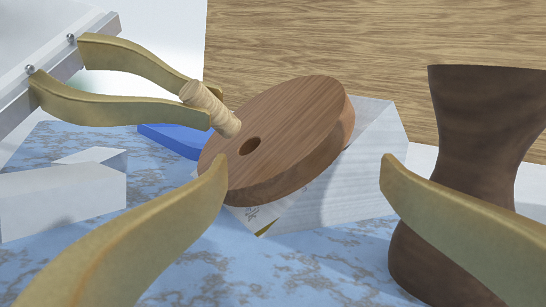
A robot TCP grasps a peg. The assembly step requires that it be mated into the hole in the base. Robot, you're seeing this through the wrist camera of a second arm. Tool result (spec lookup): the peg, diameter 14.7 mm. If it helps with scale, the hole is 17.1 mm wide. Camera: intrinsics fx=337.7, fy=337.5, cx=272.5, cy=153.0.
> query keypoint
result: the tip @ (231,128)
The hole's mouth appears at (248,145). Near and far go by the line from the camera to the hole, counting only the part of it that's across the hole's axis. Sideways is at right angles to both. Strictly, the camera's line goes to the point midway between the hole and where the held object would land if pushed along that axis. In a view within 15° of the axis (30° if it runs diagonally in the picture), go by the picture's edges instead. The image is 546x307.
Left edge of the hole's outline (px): (238,153)
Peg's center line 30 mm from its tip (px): (199,98)
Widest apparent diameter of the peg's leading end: 24 px
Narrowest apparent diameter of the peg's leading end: 14 px
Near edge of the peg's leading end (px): (236,134)
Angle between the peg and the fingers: 54°
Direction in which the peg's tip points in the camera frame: [0.51, 0.49, 0.71]
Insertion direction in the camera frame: [0.49, 0.70, 0.52]
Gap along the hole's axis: 19 mm
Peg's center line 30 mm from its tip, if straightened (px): (202,89)
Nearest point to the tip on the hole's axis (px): (233,124)
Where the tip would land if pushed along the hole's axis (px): (247,150)

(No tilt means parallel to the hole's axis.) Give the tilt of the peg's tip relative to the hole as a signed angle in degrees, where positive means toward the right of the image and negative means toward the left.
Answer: +9°

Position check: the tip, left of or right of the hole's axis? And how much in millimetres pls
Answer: Left, 2 mm

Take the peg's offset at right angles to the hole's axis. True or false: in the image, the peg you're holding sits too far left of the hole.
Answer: True

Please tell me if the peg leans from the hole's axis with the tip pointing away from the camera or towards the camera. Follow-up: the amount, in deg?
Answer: Away, 14°

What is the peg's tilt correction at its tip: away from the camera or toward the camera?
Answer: The tip needs 14° toward the camera.
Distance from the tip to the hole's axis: 5 mm
